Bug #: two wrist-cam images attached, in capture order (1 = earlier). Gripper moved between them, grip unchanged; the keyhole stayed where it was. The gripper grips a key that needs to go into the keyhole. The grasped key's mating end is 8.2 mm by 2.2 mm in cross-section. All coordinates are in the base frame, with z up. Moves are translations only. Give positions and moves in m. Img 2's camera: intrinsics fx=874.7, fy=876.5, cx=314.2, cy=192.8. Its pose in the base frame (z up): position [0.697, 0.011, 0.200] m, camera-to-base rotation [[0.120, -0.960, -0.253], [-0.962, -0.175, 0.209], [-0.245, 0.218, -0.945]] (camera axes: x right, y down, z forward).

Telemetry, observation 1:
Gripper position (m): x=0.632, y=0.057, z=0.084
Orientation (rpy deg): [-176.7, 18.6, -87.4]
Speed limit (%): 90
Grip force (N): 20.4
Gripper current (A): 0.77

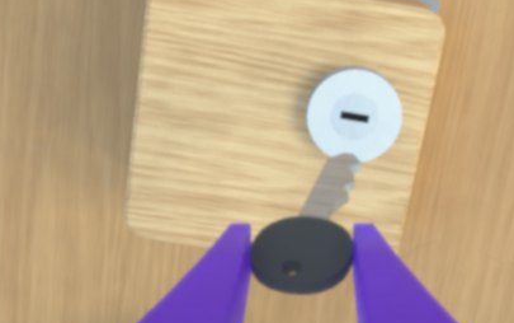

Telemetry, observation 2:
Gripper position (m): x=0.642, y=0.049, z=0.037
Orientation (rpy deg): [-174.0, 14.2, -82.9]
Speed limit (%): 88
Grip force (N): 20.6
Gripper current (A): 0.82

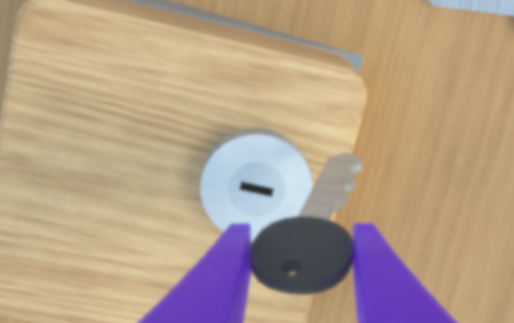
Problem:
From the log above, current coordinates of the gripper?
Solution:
x=0.642, y=0.049, z=0.037
